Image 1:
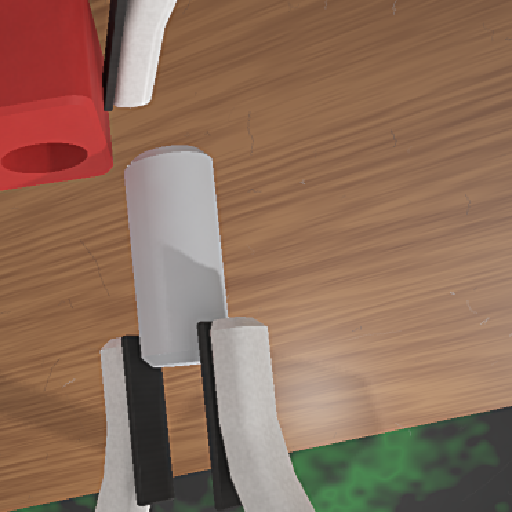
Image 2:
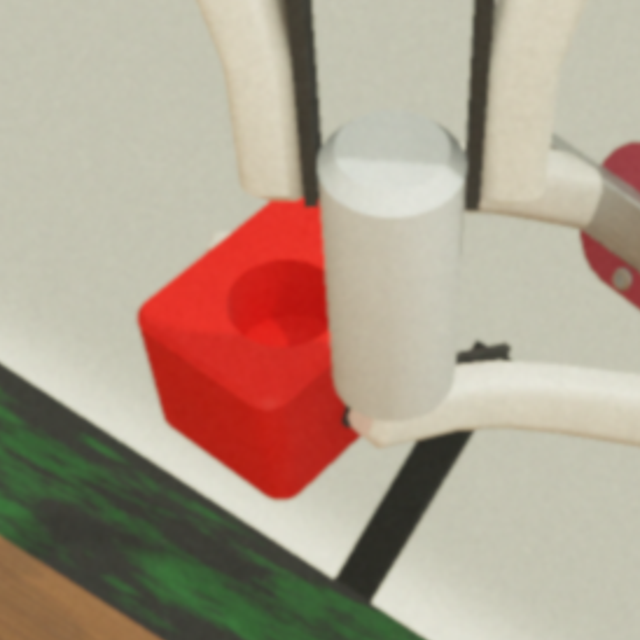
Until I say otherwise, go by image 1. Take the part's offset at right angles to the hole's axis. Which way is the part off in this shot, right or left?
It's off to the right.
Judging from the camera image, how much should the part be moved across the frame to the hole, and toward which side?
23.9 mm toward the left
